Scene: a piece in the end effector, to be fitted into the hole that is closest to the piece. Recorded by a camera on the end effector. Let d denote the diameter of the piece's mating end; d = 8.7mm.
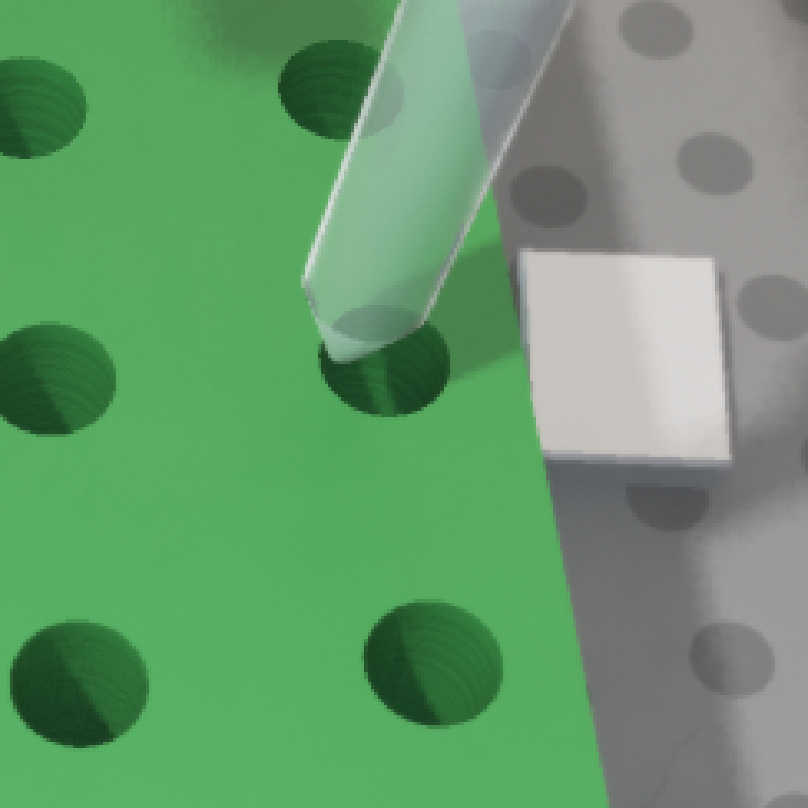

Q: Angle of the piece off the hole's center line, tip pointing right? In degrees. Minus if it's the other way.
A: -3
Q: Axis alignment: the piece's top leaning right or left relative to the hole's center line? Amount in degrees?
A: right, 3 degrees
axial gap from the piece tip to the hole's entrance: 3 mm
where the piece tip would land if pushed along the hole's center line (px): (336, 371)
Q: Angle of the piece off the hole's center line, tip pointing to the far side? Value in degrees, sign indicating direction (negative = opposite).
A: 1
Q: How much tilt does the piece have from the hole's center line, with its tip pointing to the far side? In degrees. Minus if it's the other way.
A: 1
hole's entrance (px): (384, 360)
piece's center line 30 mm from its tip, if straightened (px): (433, 48)
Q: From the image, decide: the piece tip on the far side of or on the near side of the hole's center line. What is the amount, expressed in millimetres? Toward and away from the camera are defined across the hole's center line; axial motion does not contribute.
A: near side, 2 mm
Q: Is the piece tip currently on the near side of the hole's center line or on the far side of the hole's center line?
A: near side
